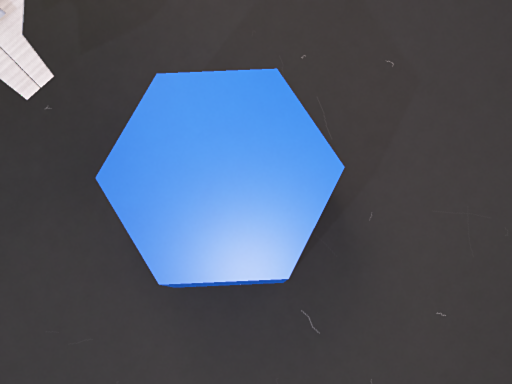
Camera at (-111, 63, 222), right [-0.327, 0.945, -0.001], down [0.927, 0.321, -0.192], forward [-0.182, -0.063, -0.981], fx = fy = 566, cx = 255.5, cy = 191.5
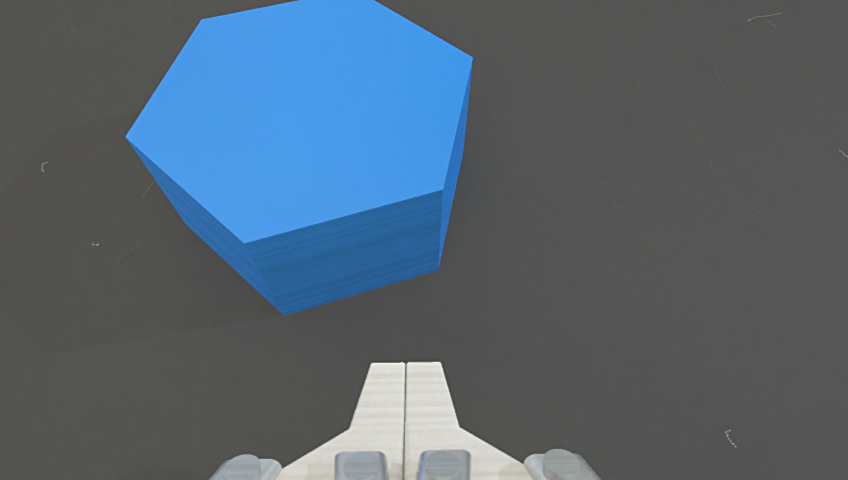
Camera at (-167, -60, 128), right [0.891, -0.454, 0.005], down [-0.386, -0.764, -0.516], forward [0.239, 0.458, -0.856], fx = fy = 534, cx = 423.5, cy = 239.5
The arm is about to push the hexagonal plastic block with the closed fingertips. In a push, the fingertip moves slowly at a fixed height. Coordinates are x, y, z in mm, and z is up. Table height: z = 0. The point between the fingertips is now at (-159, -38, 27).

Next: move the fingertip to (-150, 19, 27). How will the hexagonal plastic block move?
It slides along with almost no turn.
